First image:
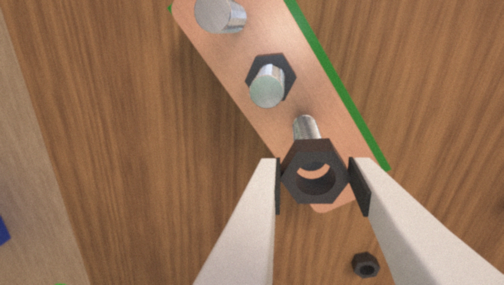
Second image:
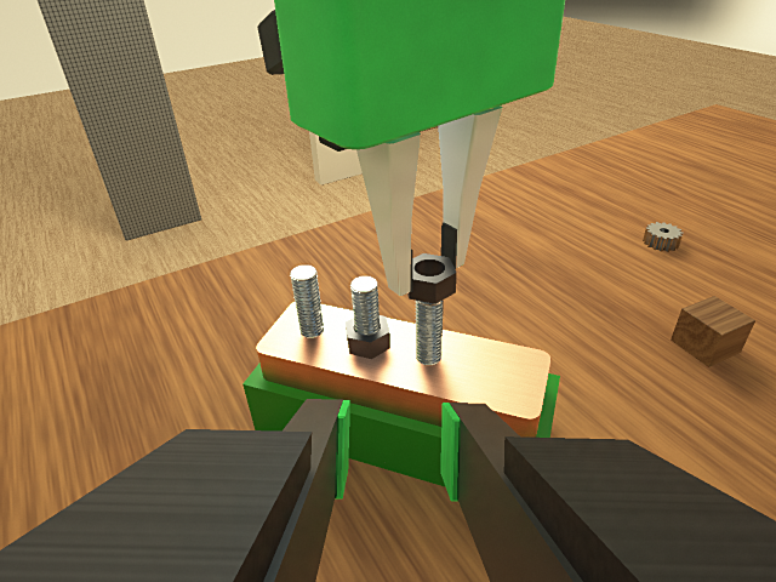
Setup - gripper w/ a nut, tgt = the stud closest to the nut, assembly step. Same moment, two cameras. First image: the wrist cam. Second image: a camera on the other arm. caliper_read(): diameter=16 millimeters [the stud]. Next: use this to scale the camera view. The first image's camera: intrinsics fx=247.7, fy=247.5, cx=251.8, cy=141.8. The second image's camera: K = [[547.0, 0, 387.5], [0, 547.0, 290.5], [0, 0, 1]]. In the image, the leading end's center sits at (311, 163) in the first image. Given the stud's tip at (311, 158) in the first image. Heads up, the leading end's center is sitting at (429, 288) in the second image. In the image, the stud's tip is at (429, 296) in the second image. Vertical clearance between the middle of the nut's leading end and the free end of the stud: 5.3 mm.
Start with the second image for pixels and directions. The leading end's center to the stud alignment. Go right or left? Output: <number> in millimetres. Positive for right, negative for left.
0.1
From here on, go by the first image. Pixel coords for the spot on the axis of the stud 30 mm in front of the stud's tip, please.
(318, 195)
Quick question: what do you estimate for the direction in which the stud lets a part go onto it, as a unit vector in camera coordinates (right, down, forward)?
[0.12, -0.41, 0.91]
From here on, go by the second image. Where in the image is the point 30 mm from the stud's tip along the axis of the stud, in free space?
(430, 249)
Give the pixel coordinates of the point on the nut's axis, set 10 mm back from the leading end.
(429, 273)
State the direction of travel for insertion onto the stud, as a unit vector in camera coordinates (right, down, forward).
[0.03, 0.81, 0.59]
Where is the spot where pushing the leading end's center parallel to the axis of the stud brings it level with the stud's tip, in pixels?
(429, 296)
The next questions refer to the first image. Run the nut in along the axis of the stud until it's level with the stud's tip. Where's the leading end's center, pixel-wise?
(310, 158)
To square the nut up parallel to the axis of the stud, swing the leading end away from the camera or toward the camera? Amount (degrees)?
Toward, 0.1°
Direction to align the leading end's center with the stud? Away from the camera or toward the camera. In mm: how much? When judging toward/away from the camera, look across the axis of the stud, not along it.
Away, 0.1 mm
